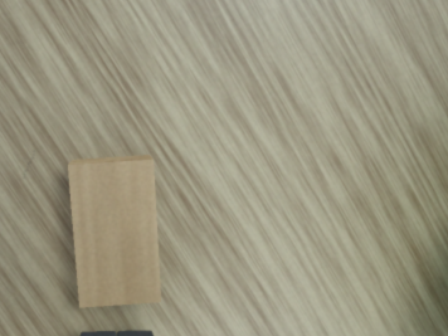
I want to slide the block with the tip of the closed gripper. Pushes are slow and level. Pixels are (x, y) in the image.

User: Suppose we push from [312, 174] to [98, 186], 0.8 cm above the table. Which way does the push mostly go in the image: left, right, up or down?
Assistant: left

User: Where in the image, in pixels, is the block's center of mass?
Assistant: [115, 228]

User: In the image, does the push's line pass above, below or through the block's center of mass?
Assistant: Above it

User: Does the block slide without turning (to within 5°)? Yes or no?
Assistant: No
